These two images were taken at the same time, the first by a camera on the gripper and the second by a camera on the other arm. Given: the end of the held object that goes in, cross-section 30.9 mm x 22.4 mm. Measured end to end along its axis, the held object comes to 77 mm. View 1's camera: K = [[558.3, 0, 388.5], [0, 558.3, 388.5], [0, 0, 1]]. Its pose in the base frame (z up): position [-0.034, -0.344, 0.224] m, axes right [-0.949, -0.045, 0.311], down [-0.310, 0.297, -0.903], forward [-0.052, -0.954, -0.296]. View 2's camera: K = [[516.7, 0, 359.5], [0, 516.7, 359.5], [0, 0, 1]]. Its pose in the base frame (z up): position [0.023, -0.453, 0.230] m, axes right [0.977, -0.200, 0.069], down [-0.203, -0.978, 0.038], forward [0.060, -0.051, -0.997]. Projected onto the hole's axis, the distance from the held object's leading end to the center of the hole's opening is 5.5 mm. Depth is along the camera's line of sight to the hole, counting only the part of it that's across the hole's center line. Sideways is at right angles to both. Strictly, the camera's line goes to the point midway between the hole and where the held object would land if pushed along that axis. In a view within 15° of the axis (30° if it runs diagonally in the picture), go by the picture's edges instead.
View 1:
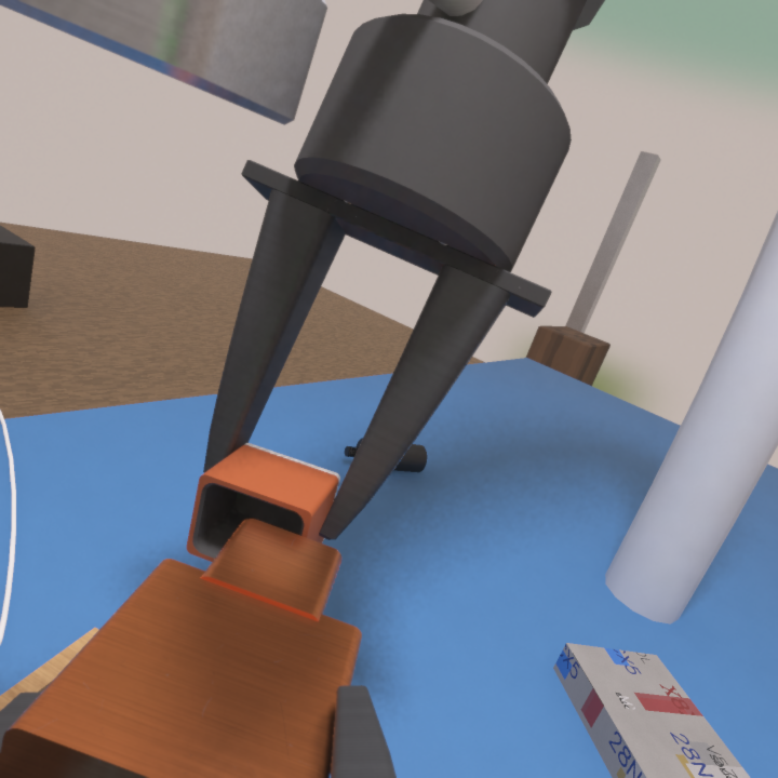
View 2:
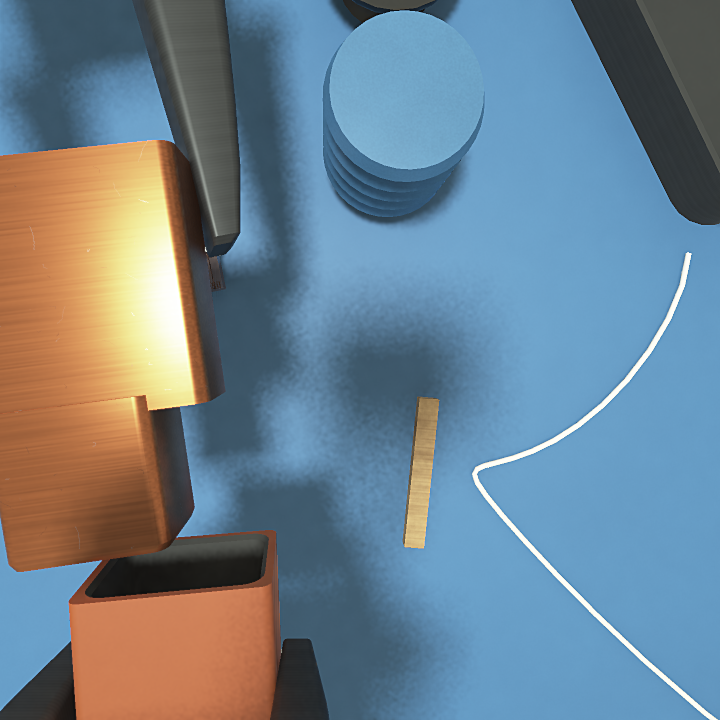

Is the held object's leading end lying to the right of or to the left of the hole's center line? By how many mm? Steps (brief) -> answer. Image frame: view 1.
Leading end at (285, 563), hole at (246, 533)
Gap along the axis ≈ 5.5 mm
Pushed straight in, it lands at (291, 554)
Its miss has a component of 48.2 px to the right
Scale that way ≈ 3.27 px/mm
Offset = 48.2 / 3.27 = 14.7 mm
=> right, 14.7 mm
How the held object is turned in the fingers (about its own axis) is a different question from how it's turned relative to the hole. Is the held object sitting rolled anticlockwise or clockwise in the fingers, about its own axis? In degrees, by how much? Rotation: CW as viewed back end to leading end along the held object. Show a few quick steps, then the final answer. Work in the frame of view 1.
Across its leading end, its midline runs from (238, 546) to (331, 580)
Square in the fingers, that would run from (237, 560) to (334, 566)
So it's rolled about 19° clockwise
=> clockwise, 19°
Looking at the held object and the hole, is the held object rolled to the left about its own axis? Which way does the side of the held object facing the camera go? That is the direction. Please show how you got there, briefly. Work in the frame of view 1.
Across its leading end, its midline runs from (238, 546) to (331, 580)
Matched to the hole, that would run from (237, 549) to (332, 578)
So it's rolled about 4° to the right
=> no
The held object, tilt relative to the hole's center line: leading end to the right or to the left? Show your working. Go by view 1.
Leading end at (285, 563)
50 mm back along its center line: (215, 696)
If it were straight, that would be at (195, 688)
The difference has a component of 20.2 px to the right
At about 4.79 px/mm, that's 20.2 / 4.79 = 4.2 mm
Its back end leans asin(4.2 / 50) = 5° that way, so its leading end points to the left
=> left
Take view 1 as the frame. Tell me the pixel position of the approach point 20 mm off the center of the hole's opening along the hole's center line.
(214, 567)
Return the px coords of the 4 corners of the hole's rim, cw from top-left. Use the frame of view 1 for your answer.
(206, 482), (303, 517), (286, 582), (193, 547)
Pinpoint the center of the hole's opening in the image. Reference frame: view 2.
(186, 561)
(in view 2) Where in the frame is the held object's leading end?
(111, 539)
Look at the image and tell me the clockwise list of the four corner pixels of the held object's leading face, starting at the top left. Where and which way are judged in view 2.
(9, 573), (65, 530), (194, 511), (166, 550)
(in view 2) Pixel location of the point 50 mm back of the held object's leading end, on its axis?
(73, 303)
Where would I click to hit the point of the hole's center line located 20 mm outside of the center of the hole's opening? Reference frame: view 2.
(181, 468)
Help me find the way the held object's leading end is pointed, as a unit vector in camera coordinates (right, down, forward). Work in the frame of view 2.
[0.12, 0.99, 0.07]
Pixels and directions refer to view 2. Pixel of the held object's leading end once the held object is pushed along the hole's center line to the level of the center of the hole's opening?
(113, 564)
